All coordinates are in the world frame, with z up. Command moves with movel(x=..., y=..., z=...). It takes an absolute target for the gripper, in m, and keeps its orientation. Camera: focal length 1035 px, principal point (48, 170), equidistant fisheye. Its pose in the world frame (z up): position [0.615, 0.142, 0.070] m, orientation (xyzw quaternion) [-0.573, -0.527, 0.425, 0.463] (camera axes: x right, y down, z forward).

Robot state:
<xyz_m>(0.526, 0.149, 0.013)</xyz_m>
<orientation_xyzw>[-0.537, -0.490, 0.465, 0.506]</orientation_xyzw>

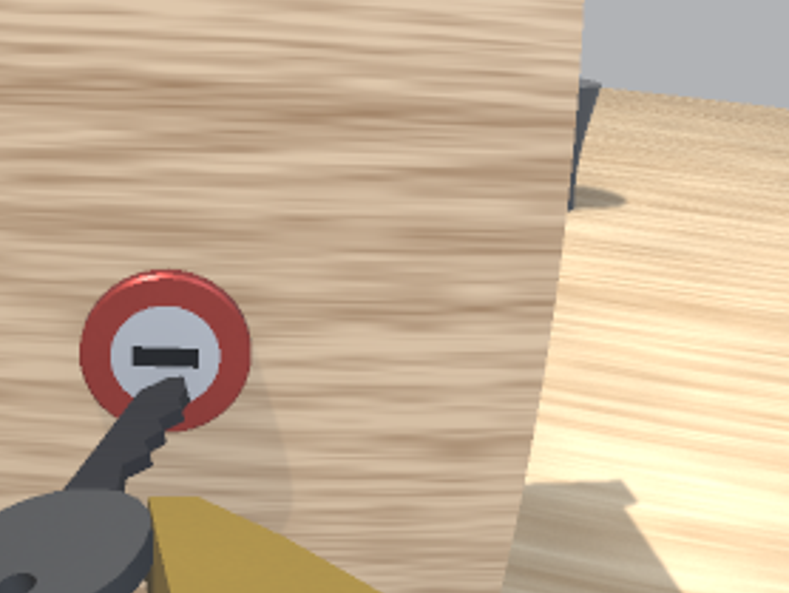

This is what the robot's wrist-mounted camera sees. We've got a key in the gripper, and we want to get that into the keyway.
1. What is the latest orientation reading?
[-0.537, -0.490, 0.465, 0.506]
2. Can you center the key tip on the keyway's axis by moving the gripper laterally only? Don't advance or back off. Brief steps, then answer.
Now at (0.526, 0.149, 0.013)
Move by (0.000, -0.002, 0.003)
x: 0.526 + 0.000 = 0.526
y: 0.149 - 0.002 = 0.147
z: 0.013 + 0.003 = 0.016
Answer: movel(x=0.526, y=0.147, z=0.016)
